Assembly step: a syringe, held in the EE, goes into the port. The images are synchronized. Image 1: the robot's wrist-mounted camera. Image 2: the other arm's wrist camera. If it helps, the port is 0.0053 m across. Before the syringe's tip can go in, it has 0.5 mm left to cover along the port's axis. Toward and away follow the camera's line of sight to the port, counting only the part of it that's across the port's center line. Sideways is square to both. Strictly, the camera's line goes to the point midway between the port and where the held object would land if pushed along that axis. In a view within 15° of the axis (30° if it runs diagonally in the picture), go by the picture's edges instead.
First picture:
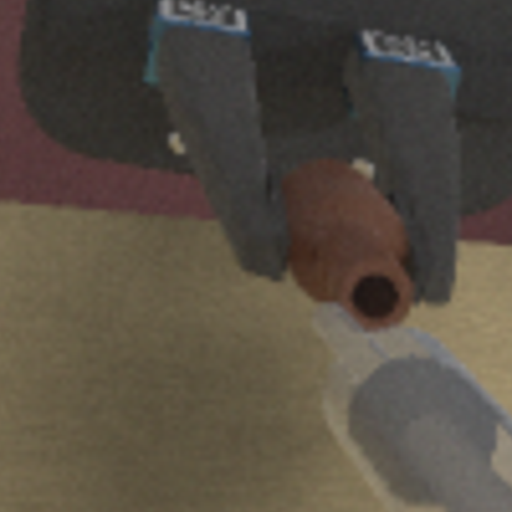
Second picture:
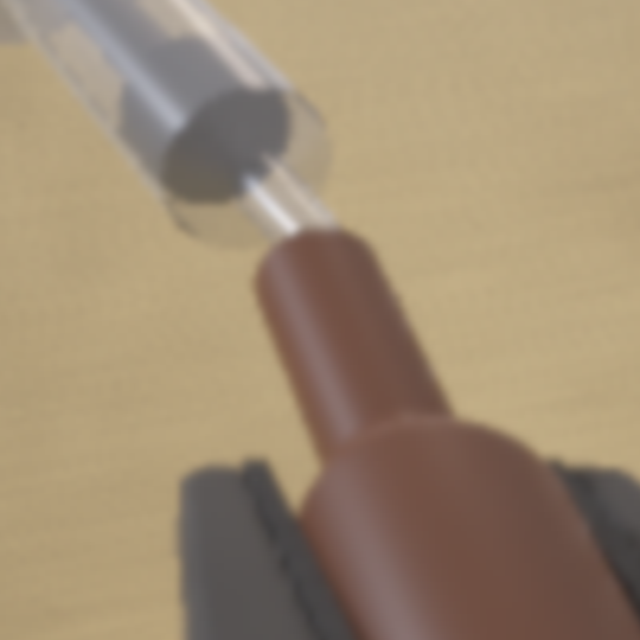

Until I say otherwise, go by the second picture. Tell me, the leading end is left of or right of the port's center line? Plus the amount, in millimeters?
2.8 mm right

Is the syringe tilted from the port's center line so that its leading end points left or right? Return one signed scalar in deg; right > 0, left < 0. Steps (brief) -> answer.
Leading end at (379, 315)
50 mm back along its center line: (131, 39)
If it were straight, that would be at (230, 2)
The difference has a component of 105.2 px left
At about 11.38 px/mm, that's 105.2 / 11.38 = 9.2 mm
Its tail end leans asin(9.2 / 50) = 11° that way, so its leading end points right
=> 11

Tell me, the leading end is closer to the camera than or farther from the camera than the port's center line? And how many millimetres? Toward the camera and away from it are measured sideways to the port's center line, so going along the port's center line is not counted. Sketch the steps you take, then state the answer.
The second picture: leading end at (379, 315), port at (316, 278)
The first picture: leading end at (328, 318), port at (375, 296)
Let g be the gap along the axis, d the offset away from the second picture's camera, and s the offset to the right in the second picture
s ≈ 2.8 mm
In the second picture it looks -3.8 mm out along the axis: 0.57 g - 0.82 d + 0.01 s = -3.8
In the first picture it looks -5.6 mm across the axis (right is positive): -0.92 d - 0.39 s = -5.6
Solving: g = 0.3 mm, d = 4.9 mm
=> 4.9 mm farther
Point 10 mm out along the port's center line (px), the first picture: (387, 317)
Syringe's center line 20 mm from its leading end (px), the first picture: (381, 381)
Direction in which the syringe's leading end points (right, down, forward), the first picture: [-0.14, -0.20, 0.97]
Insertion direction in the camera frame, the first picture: [0.02, -0.11, 0.99]
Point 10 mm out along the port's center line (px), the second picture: (283, 202)
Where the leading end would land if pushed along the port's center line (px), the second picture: (381, 318)
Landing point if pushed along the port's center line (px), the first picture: (328, 317)

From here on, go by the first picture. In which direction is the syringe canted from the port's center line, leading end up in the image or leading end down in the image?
Up

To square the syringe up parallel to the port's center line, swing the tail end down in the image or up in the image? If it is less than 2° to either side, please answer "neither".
Up
